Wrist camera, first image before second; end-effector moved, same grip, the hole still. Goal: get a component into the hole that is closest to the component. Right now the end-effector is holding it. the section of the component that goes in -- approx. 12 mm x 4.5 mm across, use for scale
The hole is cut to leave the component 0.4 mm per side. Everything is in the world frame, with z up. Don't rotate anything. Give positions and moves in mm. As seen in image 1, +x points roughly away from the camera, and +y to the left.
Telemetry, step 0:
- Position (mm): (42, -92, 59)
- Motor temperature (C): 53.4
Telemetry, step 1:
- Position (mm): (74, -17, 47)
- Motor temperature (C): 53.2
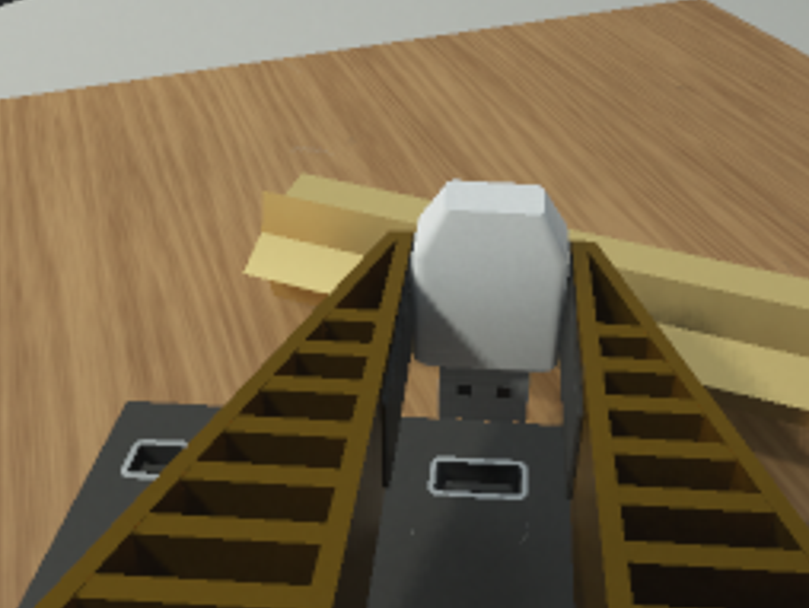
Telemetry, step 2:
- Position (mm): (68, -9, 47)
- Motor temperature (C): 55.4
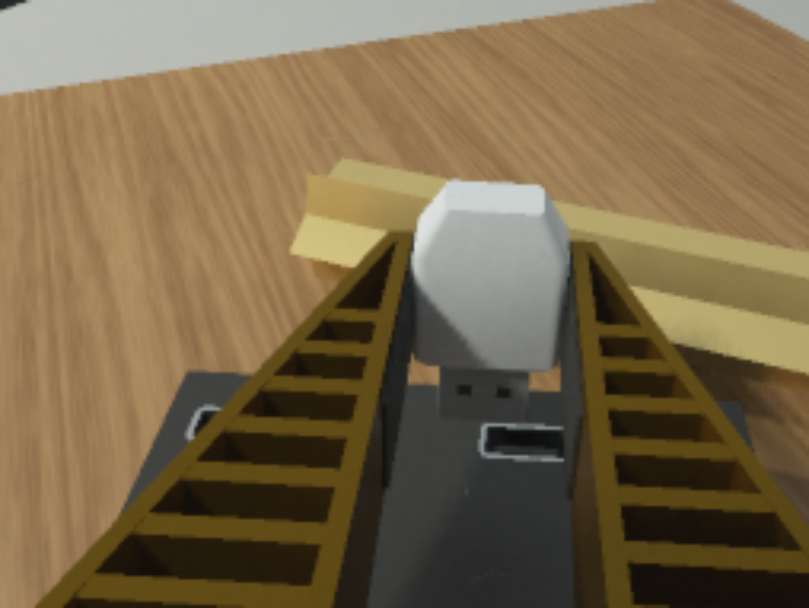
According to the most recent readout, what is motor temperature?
55.4 C
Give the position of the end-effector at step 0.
(42, -92, 59)
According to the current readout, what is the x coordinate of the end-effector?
68
